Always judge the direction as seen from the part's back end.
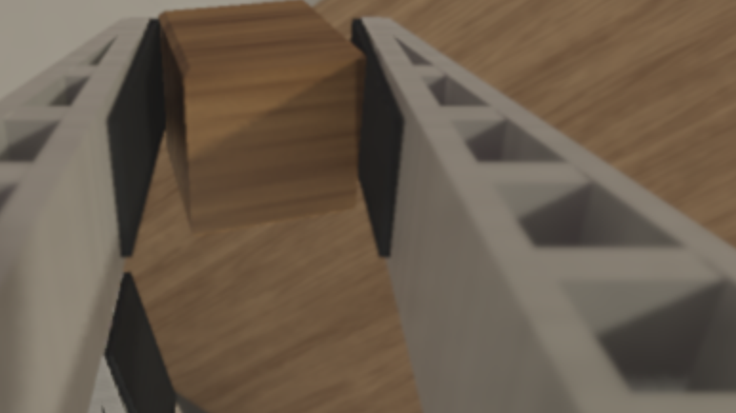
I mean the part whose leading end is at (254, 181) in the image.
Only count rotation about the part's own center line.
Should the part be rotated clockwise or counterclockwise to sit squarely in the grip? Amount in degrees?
clockwise, 15.3°

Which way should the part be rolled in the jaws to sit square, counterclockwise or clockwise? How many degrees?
clockwise, 15.3°
